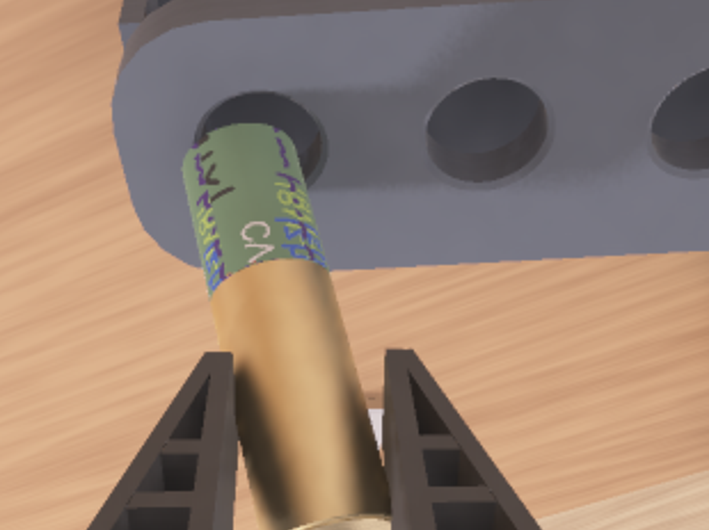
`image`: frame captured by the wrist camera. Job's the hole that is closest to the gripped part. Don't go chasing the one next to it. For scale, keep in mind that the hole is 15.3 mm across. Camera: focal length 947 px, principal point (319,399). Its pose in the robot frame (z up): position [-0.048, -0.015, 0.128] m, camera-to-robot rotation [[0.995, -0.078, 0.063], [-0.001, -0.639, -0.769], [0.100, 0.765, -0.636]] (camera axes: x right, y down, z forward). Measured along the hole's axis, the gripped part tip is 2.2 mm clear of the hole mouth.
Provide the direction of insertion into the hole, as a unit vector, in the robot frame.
[0.08, 0.00, -1.00]

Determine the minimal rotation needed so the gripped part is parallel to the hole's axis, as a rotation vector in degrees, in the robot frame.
[-15, -12, -1]

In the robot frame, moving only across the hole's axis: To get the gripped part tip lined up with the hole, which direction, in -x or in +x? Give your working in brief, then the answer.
Move right ≈ 2.7 mm, along [0.99, -0.09, 0.08]
Move away from the camera ≈ -0.2 mm, along [-0.09, -1.00, -0.01]
x: 2.7 × 0.99 + -0.2 × -0.09 = 2.7 mm
Final answer: +x

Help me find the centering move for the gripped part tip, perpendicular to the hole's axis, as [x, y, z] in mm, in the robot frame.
[2.7, 0.0, 0.2]

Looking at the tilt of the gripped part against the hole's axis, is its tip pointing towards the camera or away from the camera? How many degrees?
14° towards

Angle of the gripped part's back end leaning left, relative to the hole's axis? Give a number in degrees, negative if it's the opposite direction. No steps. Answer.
-13

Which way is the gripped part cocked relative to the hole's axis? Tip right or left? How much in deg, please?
13° left
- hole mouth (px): (261,149)
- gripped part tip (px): (238,160)
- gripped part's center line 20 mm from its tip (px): (272,296)
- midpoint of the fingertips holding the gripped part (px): (309,398)
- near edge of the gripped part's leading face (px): (243,120)
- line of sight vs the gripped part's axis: 51°
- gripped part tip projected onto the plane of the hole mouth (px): (239,150)
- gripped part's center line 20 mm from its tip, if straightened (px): (232,271)
